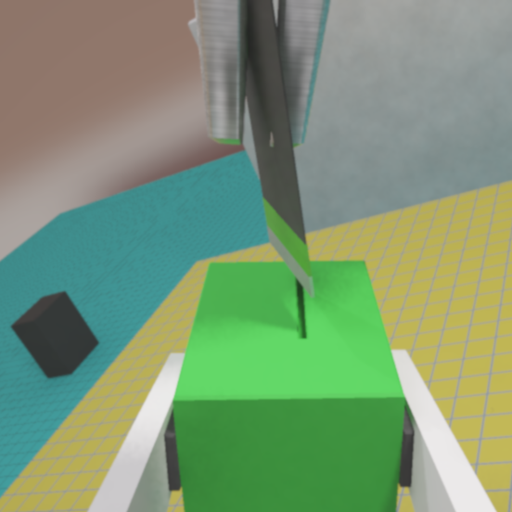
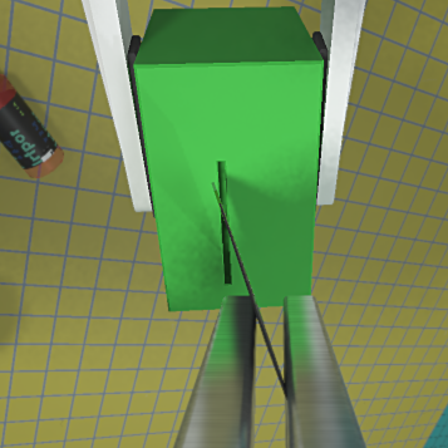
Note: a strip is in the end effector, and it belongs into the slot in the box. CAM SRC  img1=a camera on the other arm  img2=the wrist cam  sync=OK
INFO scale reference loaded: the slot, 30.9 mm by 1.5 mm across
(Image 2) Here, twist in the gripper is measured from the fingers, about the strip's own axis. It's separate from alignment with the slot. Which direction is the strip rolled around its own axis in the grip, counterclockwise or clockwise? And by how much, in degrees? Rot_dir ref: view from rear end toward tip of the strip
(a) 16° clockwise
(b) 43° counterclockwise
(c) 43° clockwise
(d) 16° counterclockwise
d
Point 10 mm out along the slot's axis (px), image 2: (225, 251)
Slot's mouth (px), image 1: (301, 302)
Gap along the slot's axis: 0.75 cm
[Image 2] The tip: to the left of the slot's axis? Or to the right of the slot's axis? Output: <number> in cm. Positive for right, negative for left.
0.21
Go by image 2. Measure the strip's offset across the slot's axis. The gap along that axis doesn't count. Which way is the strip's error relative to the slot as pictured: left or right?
Right
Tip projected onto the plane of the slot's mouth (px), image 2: (234, 227)
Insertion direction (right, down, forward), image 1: [0.01, 0.89, 0.45]
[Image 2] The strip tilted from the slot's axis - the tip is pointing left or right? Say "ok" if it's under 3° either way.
Left
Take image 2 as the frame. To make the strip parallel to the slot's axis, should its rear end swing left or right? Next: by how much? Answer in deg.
Left, 7°
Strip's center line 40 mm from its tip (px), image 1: (256, 46)
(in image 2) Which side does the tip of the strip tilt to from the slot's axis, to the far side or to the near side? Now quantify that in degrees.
Far side, 2°
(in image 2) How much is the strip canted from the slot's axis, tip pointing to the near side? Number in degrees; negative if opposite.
-2
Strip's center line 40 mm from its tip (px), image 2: (274, 361)
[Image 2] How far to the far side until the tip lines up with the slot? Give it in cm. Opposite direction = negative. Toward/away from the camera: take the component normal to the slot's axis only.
0.00
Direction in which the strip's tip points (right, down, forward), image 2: [-0.21, -0.60, 0.78]
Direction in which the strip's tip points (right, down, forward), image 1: [0.14, 0.86, 0.49]
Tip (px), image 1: (290, 267)
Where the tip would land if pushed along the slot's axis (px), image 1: (290, 302)
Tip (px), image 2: (235, 244)
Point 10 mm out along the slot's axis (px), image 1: (300, 254)
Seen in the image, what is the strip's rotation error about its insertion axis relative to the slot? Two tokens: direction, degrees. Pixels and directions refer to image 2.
anticlockwise 15
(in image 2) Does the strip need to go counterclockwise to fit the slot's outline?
No
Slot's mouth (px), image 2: (224, 227)
